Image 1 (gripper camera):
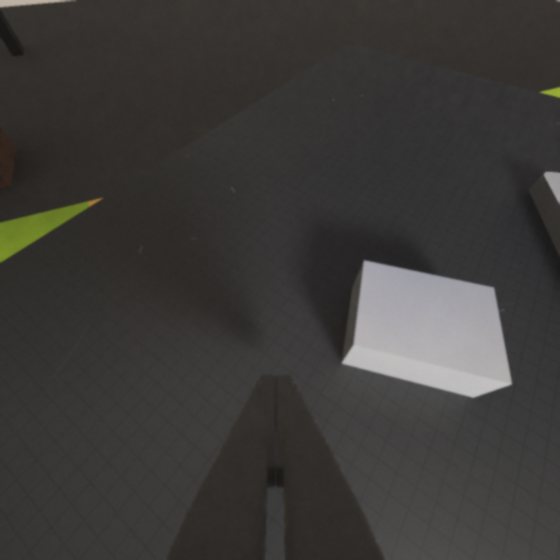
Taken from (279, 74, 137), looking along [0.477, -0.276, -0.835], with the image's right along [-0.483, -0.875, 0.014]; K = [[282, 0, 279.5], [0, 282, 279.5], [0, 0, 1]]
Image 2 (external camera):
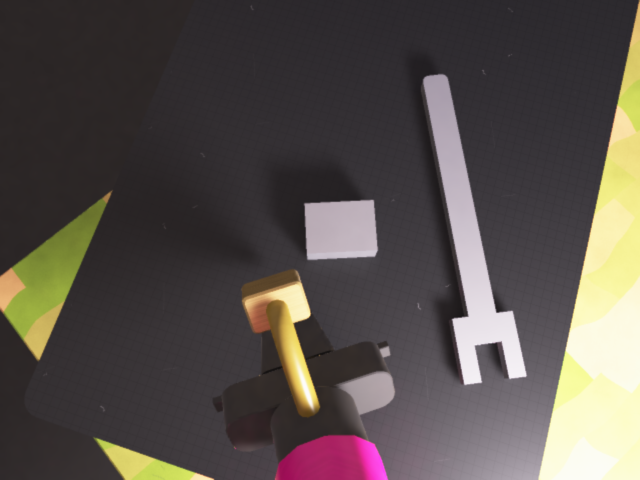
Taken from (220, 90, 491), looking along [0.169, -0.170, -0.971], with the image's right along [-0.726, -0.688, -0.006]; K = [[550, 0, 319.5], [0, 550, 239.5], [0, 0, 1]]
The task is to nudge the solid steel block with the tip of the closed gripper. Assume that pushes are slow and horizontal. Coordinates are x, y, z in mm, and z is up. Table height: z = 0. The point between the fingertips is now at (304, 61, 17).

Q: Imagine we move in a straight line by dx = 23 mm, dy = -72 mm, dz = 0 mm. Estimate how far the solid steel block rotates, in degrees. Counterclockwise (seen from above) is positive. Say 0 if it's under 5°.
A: -35

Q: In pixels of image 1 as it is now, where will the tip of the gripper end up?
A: (375, 274)
